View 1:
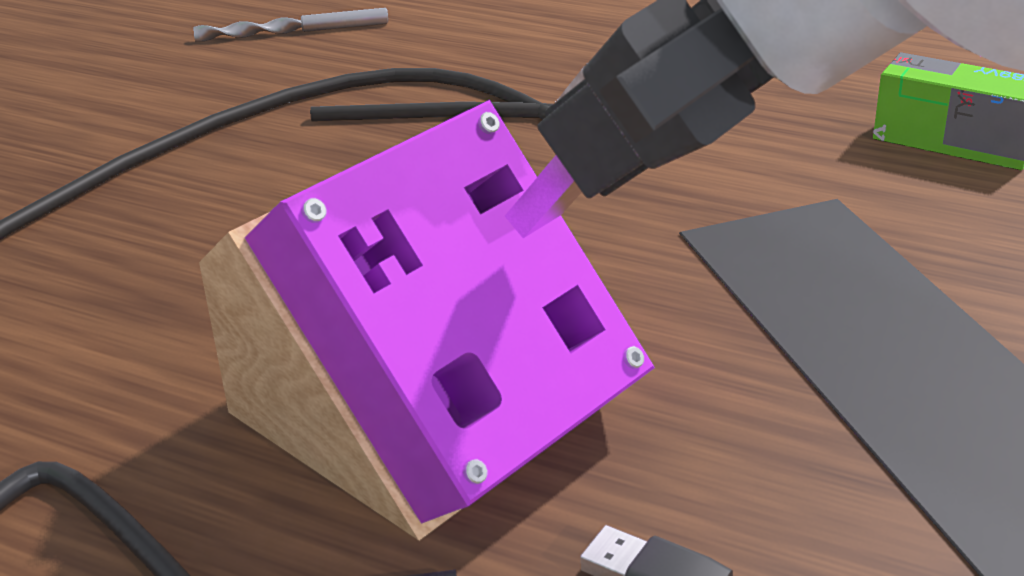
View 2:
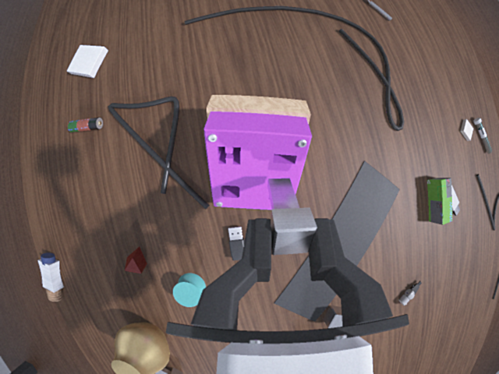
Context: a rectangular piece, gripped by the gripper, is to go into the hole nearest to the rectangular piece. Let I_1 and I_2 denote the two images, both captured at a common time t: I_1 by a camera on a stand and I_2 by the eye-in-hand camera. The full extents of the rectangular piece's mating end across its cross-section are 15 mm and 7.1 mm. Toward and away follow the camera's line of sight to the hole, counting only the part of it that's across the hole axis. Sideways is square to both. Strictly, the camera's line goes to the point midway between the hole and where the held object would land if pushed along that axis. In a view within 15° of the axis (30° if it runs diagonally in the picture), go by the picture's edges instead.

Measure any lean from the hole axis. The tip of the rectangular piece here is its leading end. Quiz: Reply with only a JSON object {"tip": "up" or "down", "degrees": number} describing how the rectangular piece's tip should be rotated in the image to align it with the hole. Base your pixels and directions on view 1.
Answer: {"tip": "up", "degrees": 10}
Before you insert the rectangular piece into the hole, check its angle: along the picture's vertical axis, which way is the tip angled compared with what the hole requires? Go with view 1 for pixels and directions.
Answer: Down
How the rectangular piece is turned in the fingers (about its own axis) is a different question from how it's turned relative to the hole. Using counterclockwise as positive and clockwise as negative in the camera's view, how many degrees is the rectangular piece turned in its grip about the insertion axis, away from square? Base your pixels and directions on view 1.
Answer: -2°
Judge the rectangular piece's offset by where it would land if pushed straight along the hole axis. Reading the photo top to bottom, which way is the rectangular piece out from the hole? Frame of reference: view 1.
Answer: Toward the bottom
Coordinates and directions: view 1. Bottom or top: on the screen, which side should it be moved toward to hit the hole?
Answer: top
